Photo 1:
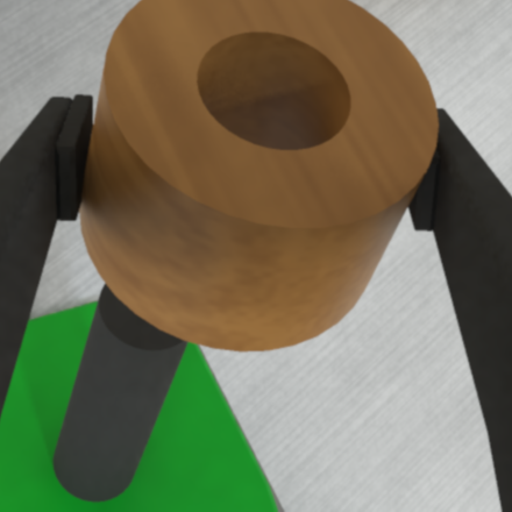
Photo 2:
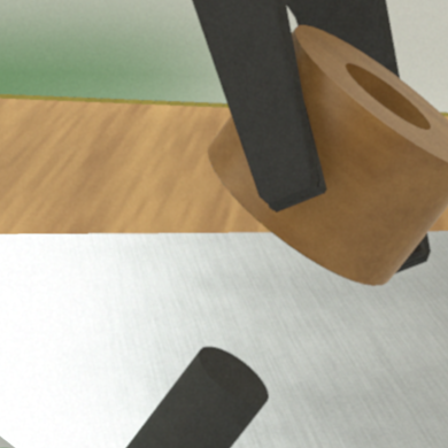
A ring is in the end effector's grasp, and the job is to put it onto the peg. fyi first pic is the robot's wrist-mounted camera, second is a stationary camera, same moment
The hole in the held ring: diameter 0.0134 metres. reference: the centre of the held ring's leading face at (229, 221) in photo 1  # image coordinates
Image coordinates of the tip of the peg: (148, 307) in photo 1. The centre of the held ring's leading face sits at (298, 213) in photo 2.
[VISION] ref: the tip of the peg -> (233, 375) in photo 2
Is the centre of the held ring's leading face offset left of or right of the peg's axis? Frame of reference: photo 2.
Left

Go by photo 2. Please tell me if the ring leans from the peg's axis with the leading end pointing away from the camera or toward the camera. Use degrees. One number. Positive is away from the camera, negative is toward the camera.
-2

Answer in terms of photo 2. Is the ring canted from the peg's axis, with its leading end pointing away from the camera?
No
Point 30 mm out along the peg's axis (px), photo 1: (207, 135)
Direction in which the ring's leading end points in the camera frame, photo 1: [-0.21, 0.62, 0.75]
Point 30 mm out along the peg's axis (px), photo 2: (365, 204)
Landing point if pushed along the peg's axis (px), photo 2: (195, 348)
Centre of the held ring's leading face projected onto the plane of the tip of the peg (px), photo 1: (179, 349)

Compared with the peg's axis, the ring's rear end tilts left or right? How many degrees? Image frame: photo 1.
Left, 2°
